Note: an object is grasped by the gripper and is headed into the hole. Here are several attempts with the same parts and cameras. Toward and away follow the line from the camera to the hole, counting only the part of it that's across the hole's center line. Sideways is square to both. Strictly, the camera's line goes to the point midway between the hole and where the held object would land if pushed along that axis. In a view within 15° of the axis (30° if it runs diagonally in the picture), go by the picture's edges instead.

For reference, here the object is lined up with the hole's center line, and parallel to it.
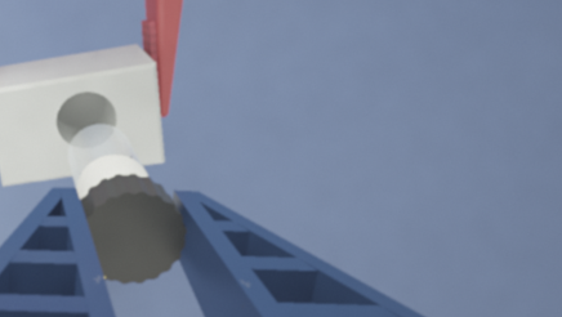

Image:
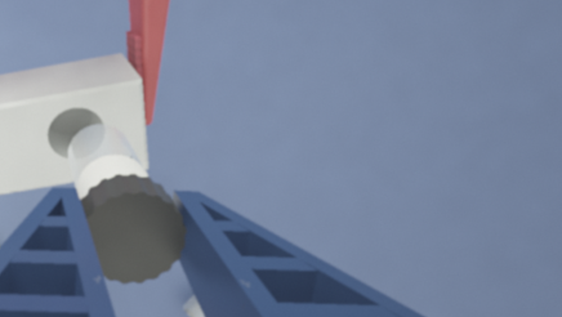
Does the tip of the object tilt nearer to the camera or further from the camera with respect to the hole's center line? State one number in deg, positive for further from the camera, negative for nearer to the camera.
6.1
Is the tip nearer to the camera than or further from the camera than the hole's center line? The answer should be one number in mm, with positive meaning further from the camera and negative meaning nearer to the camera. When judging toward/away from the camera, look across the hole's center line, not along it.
-8.6
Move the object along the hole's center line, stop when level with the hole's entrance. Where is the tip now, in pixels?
[78, 106]
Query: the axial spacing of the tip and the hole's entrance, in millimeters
30.1

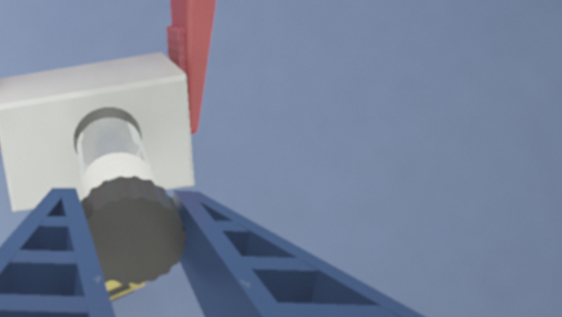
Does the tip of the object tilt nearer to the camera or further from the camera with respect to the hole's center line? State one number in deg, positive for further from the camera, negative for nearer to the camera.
-1.9
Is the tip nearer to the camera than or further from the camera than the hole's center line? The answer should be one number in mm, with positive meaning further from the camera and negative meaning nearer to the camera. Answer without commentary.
-0.4
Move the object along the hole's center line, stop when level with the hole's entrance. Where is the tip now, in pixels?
[105, 138]
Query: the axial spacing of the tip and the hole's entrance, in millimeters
4.7

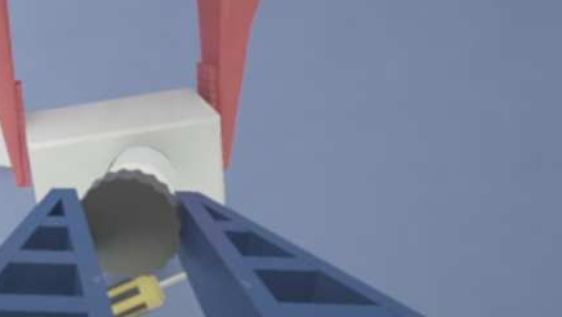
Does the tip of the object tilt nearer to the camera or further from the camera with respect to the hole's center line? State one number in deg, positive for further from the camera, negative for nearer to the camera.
17.9
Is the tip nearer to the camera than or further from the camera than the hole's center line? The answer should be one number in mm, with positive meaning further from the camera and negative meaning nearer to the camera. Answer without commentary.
-2.5
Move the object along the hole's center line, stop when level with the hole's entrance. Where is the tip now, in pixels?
[138, 169]
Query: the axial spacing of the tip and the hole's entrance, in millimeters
4.7
